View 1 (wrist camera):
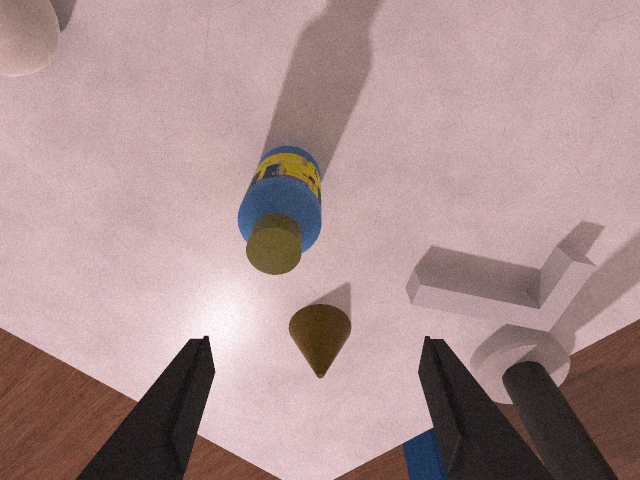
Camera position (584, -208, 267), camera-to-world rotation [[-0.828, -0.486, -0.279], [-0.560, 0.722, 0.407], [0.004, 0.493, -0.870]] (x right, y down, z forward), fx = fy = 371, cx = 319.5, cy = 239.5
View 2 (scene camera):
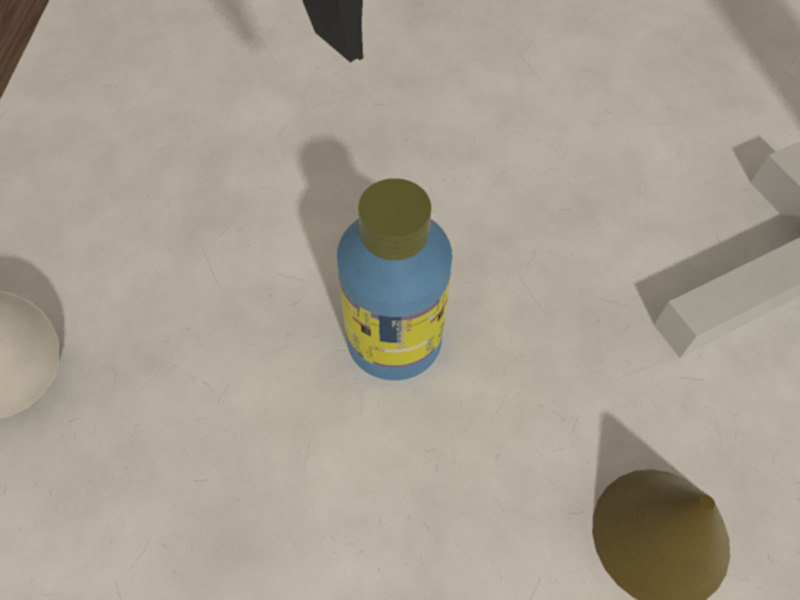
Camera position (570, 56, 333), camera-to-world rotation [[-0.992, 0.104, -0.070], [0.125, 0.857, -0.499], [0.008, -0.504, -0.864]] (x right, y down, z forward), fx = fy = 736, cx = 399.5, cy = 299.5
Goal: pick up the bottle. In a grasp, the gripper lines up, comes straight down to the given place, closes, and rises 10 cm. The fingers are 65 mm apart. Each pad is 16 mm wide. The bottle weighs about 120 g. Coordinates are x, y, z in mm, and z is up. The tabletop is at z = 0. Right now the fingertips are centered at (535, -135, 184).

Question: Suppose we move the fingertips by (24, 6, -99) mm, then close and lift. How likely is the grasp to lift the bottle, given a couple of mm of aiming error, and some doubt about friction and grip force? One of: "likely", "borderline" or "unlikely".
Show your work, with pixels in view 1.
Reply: Open fingertips: (212, 200) and (334, 200)
Their height above the table: 85 mm
Way in: clear.
The fingers overlap it by 23 mm from their tips.
They meet a corner or a slope.
That's too steep for friction to hold.
Answer: unlikely

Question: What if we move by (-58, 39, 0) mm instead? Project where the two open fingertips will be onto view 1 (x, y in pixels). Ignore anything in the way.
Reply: (300, 470) and (463, 470)

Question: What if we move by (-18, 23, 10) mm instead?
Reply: (224, 442) and (422, 442)

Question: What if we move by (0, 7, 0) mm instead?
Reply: (203, 366) and (407, 366)

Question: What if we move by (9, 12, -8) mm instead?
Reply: (179, 345) and (371, 345)

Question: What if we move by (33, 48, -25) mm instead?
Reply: (99, 343) and (263, 343)

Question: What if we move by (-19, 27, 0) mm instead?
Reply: (227, 420) and (410, 420)

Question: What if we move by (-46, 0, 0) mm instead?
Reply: (332, 406) and (519, 406)

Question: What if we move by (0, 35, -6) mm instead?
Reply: (173, 399) and (352, 399)
